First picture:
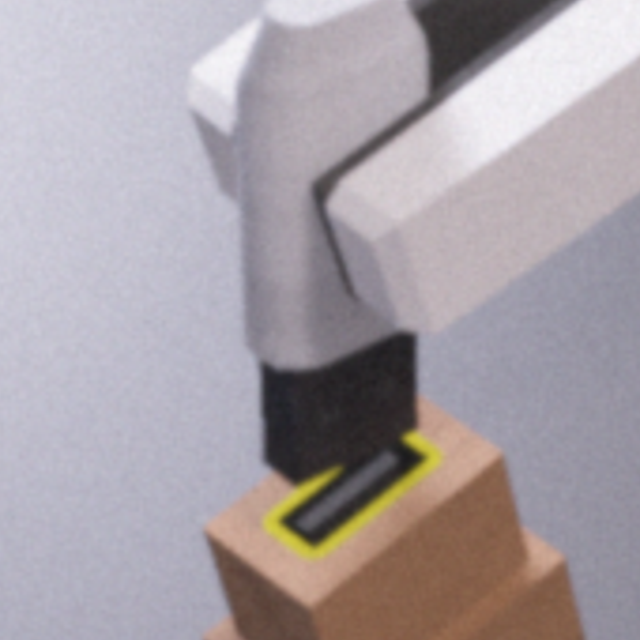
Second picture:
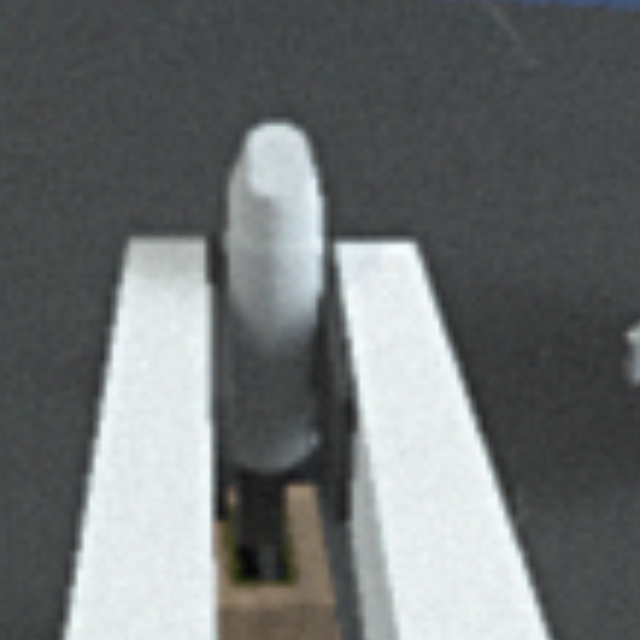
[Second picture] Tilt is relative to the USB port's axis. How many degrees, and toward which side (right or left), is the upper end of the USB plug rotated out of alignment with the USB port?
2° to the right
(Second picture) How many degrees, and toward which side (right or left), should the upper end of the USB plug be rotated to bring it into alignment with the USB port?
2° to the left
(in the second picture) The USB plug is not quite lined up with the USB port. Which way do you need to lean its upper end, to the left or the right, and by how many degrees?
To the left, 2°
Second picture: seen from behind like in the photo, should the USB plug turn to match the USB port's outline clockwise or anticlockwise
anticlockwise
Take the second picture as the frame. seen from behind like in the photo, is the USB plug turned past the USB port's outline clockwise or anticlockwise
clockwise
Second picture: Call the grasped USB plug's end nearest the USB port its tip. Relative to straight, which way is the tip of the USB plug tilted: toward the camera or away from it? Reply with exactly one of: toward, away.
away
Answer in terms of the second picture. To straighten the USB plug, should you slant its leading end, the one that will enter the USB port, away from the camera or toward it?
toward
